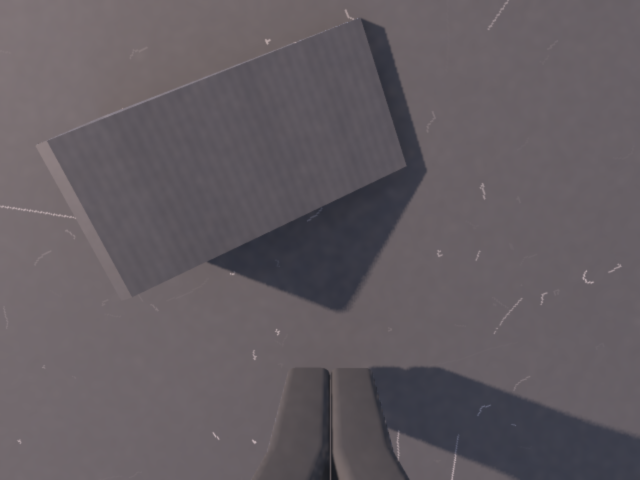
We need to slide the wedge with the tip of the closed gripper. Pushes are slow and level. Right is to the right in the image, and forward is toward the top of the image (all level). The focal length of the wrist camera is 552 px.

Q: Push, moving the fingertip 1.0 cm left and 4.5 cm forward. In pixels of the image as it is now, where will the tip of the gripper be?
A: (274, 193)

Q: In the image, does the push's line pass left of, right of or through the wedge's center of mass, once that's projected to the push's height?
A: Right of it

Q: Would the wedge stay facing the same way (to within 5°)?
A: No

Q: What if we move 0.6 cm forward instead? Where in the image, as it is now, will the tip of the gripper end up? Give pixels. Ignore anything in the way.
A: (330, 374)
